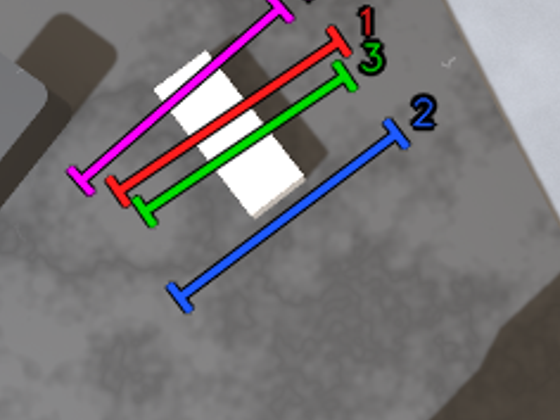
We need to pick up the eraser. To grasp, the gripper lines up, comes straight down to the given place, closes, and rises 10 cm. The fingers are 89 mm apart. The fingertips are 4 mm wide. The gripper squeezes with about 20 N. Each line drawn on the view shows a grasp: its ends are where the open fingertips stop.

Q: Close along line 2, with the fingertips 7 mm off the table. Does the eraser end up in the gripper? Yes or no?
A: No
